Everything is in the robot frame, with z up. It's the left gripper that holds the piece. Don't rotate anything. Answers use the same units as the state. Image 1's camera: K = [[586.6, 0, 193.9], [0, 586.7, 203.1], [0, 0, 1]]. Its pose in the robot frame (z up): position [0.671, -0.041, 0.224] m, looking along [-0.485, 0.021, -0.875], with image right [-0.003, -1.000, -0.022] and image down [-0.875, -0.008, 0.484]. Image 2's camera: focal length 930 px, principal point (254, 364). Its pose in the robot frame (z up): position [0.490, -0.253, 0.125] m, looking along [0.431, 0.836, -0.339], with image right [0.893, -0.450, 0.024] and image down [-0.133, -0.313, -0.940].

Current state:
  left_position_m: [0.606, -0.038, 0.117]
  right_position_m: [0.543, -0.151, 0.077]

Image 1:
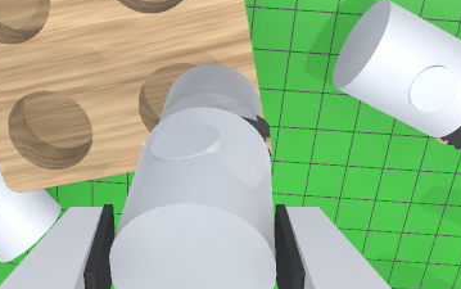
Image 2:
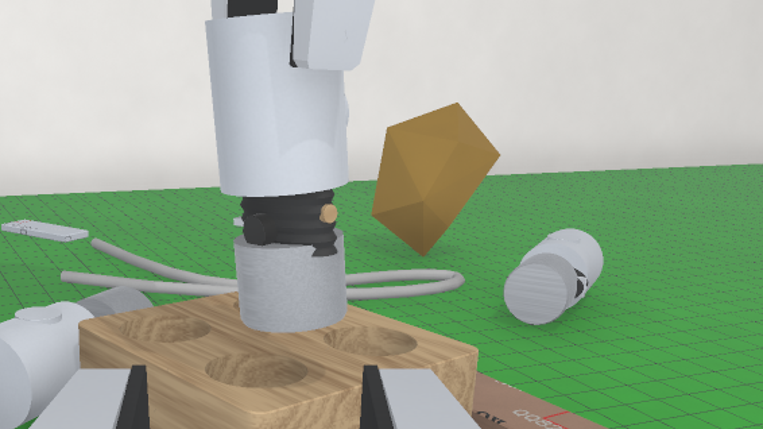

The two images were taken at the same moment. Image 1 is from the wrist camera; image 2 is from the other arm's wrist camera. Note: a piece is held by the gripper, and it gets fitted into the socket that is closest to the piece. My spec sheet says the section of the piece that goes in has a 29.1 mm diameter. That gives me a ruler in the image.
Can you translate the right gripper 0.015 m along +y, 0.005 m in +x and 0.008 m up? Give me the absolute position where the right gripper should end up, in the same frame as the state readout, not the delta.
[0.548, -0.136, 0.085]
